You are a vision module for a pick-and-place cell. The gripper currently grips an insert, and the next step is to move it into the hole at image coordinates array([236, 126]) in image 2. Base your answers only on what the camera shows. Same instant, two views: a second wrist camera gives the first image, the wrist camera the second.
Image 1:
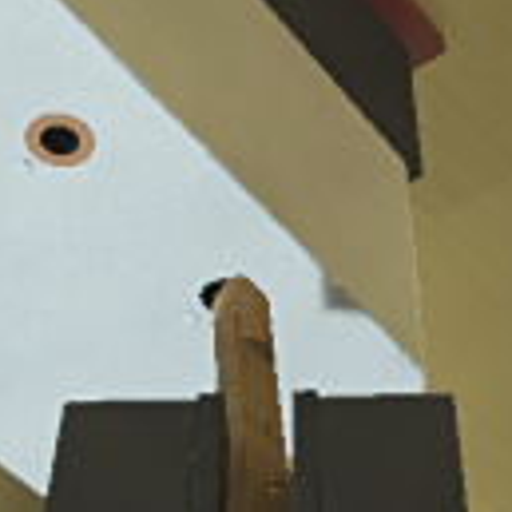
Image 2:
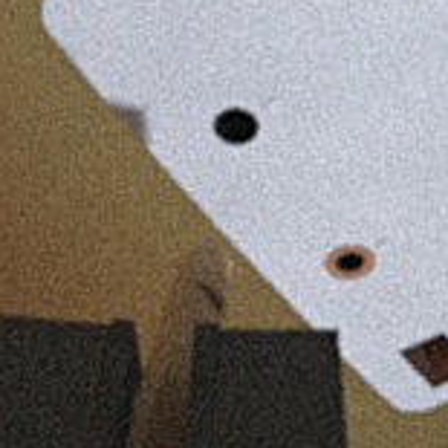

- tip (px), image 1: (239, 283)
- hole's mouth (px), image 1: (225, 297)
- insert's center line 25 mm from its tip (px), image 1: (258, 487)
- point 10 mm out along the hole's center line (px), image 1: (220, 362)
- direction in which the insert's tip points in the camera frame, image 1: [-0.09, -0.59, 0.80]
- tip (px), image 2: (212, 247)
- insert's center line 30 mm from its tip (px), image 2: (164, 432)
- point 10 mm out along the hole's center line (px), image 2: (232, 174)
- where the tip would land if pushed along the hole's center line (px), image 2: (216, 198)
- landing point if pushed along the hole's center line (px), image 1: (242, 220)
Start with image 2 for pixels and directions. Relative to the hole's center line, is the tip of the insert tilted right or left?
right
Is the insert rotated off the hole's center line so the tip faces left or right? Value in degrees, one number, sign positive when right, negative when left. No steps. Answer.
+6
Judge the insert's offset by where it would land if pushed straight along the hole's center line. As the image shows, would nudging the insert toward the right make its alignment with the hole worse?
No
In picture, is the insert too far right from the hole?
No
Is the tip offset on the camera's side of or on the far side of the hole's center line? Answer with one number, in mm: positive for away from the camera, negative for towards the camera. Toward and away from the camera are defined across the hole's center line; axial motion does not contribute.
+12.4
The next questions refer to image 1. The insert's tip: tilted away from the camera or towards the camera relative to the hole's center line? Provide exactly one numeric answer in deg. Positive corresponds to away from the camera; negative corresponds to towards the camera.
-1
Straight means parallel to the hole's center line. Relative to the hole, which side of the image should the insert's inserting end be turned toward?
Right
